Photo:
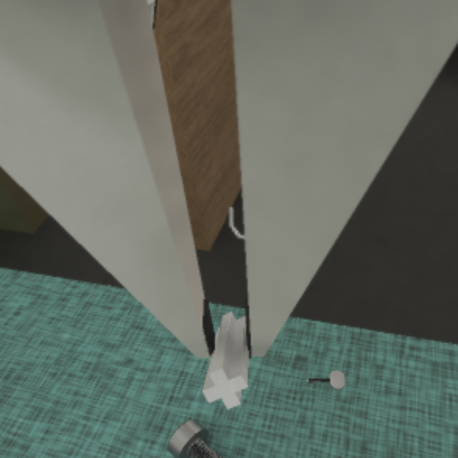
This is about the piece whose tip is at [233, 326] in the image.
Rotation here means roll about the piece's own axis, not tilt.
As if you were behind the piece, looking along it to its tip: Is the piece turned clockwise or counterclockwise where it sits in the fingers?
counterclockwise

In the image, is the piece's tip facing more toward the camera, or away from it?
away

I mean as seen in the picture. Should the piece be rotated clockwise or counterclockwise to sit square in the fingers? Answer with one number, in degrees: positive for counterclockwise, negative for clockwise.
-22

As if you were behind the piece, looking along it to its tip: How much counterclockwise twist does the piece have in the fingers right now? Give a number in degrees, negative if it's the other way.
+22

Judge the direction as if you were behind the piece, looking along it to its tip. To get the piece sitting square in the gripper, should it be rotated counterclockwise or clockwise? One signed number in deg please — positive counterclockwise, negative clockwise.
-22
